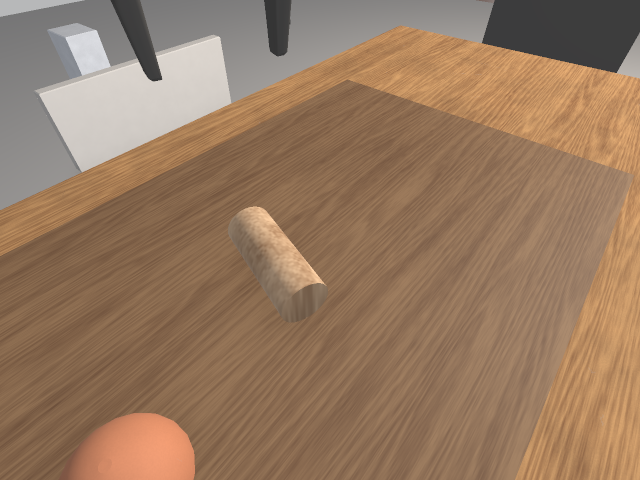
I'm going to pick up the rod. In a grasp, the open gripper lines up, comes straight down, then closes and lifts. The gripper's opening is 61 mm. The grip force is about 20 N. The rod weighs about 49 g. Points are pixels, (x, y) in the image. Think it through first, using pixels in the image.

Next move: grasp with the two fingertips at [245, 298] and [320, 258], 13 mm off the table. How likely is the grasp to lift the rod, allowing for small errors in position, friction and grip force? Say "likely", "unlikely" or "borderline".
Way in: clear.
The fingers overlap it by 22 mm from their tips.
Width at the pads: 34 mm
Once gripped, the pads press on it head-on.
Weight: about 49 g
Center of mass: [274, 260], 14 mm horizontally from the middle of where it's gripped
The pads can hold that.
Answer: likely
